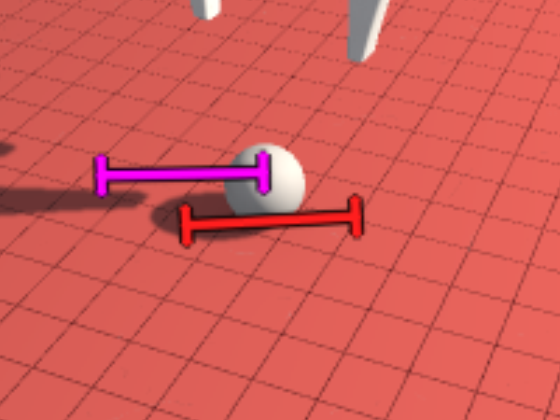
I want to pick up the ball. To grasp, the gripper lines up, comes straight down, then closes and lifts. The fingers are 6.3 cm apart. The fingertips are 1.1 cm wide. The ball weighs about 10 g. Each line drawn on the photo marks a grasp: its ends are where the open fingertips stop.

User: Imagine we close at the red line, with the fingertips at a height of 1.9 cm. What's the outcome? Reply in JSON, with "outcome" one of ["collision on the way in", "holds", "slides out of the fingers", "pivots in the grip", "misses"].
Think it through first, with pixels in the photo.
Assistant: Open fingertips: [186, 225] and [355, 216]
Way in: clear.
Between the pads: nothing. They close 0.8 cm to the side of it.
Answer: {"outcome": "misses"}
